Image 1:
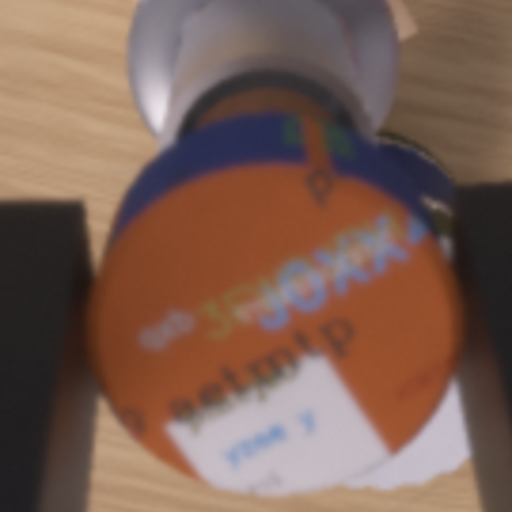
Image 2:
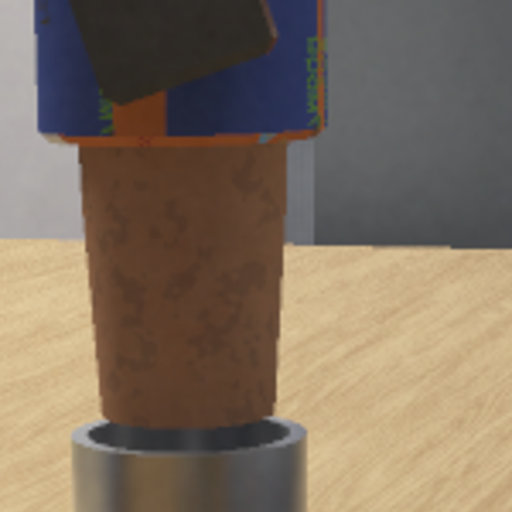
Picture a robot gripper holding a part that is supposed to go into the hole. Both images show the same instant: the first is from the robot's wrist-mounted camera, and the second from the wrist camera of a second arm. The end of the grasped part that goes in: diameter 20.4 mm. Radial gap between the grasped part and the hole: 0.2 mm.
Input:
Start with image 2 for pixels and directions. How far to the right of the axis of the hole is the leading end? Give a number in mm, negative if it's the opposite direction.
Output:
0
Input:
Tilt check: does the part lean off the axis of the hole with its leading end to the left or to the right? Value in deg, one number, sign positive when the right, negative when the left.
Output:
0
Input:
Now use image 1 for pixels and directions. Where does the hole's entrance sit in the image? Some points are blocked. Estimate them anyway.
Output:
(267,161)
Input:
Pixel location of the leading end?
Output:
(267,167)
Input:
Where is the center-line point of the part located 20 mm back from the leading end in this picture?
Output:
(270,234)
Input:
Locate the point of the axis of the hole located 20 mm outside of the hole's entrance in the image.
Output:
(270,225)
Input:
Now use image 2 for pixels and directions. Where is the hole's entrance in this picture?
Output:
(188,432)
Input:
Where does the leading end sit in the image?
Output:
(188,412)
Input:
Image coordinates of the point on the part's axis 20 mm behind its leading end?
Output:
(184,215)
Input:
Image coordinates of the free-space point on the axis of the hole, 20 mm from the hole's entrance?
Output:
(185,236)
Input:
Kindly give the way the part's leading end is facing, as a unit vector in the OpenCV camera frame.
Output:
[0.02, 0.98, 0.20]
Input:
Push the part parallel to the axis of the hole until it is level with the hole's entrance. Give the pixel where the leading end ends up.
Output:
(188,432)
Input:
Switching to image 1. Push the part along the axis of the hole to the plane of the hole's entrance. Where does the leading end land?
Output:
(267,161)
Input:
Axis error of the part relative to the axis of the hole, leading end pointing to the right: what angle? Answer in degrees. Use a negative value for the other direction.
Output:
0
